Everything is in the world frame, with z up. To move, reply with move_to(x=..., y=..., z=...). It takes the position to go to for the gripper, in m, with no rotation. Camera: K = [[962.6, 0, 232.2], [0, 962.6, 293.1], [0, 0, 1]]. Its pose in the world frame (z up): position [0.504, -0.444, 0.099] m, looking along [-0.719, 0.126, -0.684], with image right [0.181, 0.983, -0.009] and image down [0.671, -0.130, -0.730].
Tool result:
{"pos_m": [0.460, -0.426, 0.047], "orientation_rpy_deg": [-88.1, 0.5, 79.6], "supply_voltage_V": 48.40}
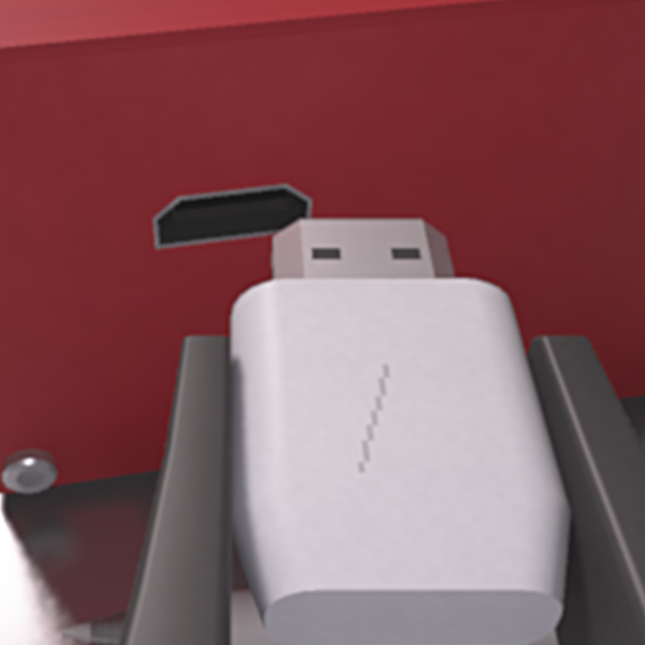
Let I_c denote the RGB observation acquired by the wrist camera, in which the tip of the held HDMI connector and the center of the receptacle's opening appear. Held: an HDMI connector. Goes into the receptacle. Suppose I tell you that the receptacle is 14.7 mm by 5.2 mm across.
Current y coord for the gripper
-0.426 m
